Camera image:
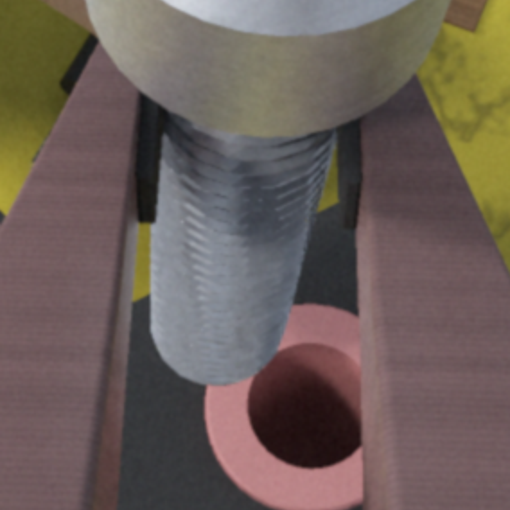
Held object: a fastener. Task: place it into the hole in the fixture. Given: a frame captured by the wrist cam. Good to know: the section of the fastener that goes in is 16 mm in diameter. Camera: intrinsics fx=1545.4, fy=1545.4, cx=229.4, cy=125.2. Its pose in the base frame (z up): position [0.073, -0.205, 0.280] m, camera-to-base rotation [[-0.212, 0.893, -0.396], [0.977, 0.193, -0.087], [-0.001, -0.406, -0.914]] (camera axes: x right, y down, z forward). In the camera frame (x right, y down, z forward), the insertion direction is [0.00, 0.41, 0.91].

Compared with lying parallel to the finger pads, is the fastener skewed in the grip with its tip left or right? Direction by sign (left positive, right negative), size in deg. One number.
2.8
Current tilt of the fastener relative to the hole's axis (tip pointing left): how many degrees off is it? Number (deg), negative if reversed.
2.8
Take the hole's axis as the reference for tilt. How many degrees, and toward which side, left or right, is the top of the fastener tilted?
2.8 degrees, right
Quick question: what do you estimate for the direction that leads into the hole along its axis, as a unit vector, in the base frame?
[0.00, 0.00, -1.00]
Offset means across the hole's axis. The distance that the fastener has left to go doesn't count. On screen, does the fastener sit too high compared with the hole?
Yes
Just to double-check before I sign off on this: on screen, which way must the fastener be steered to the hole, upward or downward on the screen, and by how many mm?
Downward, 5 mm
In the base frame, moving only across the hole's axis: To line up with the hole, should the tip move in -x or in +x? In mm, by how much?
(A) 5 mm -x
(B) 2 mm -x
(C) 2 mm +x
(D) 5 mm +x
C
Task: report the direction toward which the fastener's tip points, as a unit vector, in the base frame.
[0.01, -0.05, -1.00]
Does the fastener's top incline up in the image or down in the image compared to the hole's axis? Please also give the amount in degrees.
0.2° down
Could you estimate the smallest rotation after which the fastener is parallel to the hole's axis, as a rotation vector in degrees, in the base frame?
[3, 0, 0]
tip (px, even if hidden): (217, 322)
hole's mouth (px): (310, 405)
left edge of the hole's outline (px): (247, 405)
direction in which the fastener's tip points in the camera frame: [-0.05, 0.40, 0.91]
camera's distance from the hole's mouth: 20.1 cm
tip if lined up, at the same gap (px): (318, 363)
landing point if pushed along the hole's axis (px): (218, 367)
